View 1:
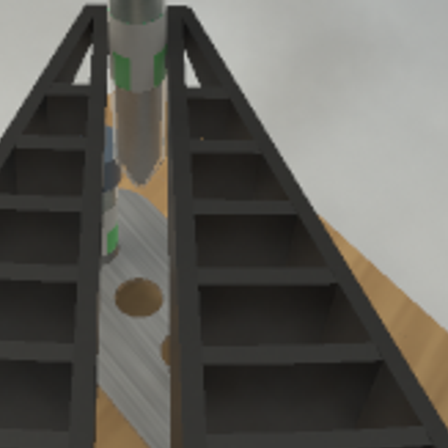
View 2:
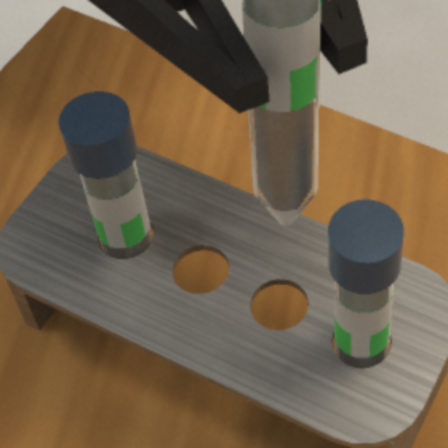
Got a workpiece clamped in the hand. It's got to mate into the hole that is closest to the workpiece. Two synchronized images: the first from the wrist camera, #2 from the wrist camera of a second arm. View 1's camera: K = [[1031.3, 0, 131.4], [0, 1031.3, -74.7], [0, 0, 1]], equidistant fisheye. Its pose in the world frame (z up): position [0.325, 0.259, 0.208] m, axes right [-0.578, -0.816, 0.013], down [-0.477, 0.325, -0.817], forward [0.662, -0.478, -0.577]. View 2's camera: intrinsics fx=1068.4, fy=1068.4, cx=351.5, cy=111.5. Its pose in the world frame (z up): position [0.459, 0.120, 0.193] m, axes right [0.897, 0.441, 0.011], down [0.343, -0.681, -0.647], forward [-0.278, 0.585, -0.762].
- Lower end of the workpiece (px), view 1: (140, 184)
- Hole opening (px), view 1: (138, 297)
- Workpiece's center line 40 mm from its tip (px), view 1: (136, 3)
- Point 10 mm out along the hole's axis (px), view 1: (139, 266)
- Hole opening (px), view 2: (279, 304)
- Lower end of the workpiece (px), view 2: (286, 219)
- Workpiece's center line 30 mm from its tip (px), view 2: (282, 63)
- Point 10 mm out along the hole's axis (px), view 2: (276, 270)
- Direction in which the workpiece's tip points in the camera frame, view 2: [-0.03, 0.67, 0.75]
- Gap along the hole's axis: 28.4 mm
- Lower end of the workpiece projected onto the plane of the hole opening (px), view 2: (292, 323)
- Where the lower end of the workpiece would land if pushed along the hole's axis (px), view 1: (137, 280)

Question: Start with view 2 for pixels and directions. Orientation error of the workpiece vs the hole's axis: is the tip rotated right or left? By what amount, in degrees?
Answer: Left, 1°

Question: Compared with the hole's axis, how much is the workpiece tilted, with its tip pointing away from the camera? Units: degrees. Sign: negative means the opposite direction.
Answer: -1

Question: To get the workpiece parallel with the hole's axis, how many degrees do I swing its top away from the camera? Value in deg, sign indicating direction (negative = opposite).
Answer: -1

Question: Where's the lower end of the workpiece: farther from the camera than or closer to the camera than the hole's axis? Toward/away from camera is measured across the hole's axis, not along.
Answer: Closer
